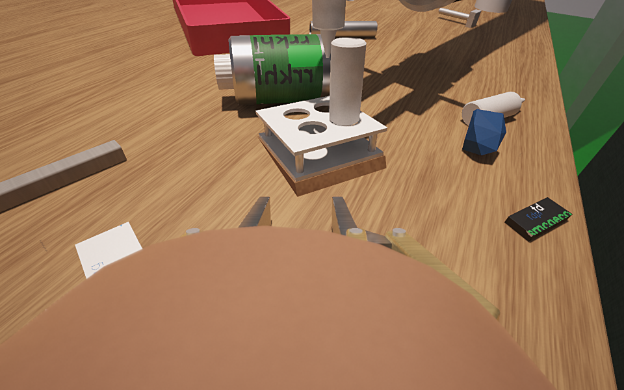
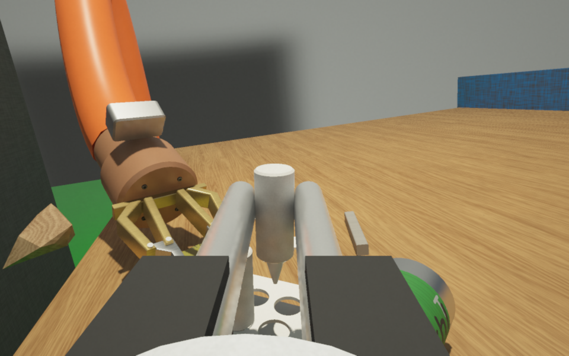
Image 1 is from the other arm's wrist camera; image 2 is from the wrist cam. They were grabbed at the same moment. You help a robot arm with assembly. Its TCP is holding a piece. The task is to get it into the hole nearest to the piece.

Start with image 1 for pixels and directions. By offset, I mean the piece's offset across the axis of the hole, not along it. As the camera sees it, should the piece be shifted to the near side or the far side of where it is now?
the near side
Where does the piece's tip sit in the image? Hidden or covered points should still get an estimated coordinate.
[327, 57]
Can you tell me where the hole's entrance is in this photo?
[326, 107]
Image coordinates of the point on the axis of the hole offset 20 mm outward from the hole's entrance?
[327, 77]
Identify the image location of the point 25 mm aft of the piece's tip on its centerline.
[328, 11]
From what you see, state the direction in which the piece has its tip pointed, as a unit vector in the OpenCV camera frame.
[0.01, 0.78, 0.62]
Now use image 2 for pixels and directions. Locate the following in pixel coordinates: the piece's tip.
[275, 283]
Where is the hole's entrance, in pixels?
[273, 330]
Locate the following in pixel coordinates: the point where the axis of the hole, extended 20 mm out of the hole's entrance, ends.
[273, 300]
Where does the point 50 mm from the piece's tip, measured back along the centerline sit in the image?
[274, 193]
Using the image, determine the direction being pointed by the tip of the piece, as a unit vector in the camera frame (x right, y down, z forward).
[0.00, 0.95, 0.30]
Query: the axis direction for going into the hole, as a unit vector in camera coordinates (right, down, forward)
[0.00, 0.95, 0.30]
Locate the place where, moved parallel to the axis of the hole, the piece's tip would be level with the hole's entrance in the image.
[275, 332]
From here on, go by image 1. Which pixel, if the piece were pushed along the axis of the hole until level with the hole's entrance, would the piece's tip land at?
[326, 106]
